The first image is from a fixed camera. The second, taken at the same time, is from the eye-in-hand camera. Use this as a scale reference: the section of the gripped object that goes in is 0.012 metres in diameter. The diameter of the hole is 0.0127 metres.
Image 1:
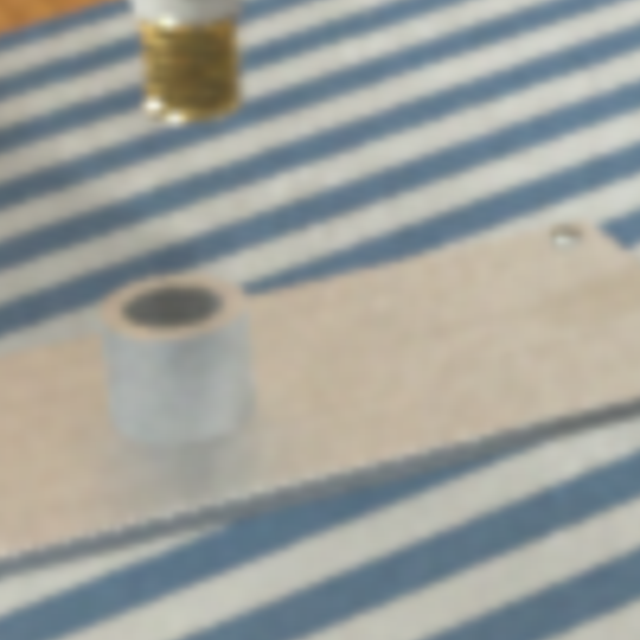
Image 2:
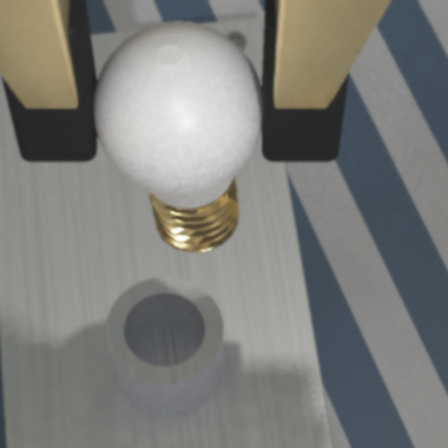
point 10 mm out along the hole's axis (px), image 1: (165, 232)
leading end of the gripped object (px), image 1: (194, 108)

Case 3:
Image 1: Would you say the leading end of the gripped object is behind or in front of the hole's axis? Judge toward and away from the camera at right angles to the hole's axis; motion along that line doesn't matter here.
in front

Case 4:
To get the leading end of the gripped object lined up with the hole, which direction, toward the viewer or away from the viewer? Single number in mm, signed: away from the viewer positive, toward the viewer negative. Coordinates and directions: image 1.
4.9
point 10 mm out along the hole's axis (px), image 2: (161, 301)
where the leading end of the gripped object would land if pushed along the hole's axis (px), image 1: (215, 319)
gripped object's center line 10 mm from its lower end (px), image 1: (189, 26)
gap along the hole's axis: 27.7 mm

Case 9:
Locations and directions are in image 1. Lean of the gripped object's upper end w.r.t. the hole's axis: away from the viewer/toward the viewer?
away

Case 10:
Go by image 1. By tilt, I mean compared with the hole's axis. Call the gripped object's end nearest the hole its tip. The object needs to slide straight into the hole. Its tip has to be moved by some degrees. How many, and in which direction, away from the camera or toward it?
4.8 degrees, away from the camera.

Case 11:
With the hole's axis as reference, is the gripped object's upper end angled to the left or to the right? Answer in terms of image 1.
right
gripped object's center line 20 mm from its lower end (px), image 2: (183, 134)

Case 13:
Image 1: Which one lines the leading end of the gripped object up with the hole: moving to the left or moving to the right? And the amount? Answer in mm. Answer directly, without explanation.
left, 5.0 mm

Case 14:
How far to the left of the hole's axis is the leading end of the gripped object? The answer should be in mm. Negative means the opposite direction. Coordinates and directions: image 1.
-5.0
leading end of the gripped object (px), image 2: (197, 218)
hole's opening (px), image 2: (164, 329)
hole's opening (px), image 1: (172, 306)
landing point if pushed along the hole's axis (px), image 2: (200, 305)
